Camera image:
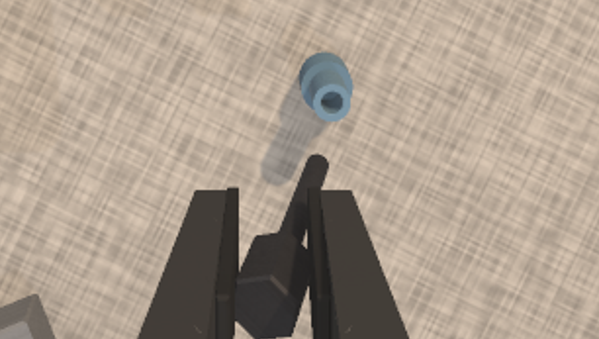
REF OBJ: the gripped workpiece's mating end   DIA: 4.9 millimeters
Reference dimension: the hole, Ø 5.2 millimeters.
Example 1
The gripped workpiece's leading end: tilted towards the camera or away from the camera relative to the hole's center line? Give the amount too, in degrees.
Towards, 5°

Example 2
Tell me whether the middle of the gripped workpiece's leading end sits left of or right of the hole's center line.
Left

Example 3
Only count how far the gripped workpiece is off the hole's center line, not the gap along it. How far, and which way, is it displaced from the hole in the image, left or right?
6.8 mm left

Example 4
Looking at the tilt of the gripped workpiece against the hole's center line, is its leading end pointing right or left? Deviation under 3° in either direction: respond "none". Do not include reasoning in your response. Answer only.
Right

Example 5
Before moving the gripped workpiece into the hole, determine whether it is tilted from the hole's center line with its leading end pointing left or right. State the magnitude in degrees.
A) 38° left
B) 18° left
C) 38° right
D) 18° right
D

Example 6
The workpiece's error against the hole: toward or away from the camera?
Away

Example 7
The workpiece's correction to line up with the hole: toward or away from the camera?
Toward
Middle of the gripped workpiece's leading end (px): (317, 164)
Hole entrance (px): (332, 103)
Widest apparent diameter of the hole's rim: 22 px
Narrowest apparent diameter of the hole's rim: 22 px
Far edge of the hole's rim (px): (335, 113)
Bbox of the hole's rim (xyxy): [321, 92, 342, 114]
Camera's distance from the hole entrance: 25.1 cm
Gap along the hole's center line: 26.0 mm
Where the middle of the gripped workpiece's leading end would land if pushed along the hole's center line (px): (308, 122)
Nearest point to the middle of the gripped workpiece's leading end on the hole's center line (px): (344, 142)
